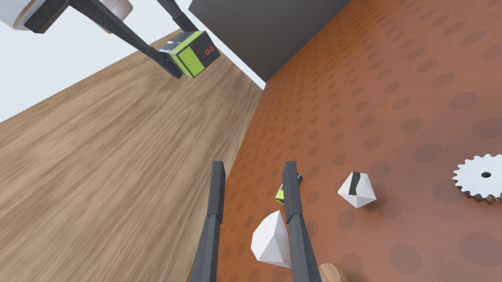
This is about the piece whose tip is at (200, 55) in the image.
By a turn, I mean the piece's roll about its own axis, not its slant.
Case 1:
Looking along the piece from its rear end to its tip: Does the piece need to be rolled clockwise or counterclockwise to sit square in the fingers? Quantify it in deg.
10 degrees clockwise
